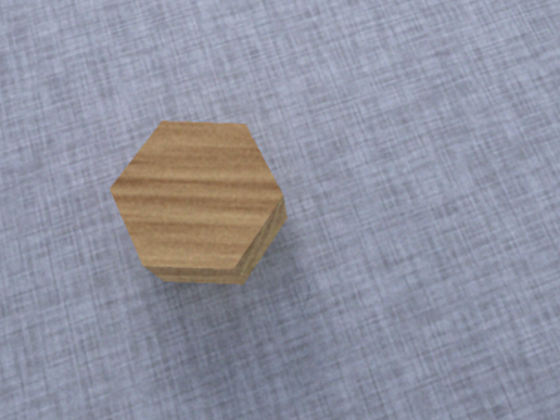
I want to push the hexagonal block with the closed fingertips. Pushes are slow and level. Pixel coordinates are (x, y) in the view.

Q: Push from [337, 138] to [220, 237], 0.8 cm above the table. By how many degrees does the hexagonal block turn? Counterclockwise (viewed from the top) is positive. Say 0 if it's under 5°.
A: -33
